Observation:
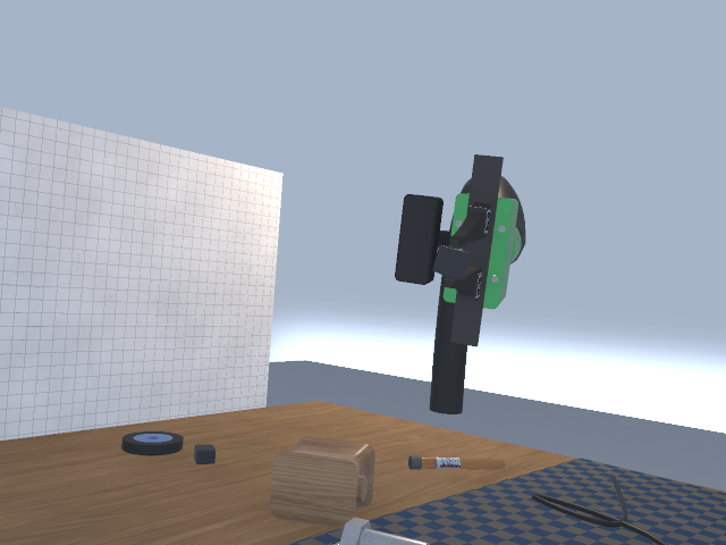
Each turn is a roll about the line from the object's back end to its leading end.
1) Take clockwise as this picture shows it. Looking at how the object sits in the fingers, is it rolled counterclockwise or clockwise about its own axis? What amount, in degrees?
8° clockwise
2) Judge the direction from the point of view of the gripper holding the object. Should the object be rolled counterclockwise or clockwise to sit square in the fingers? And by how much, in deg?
8° clockwise
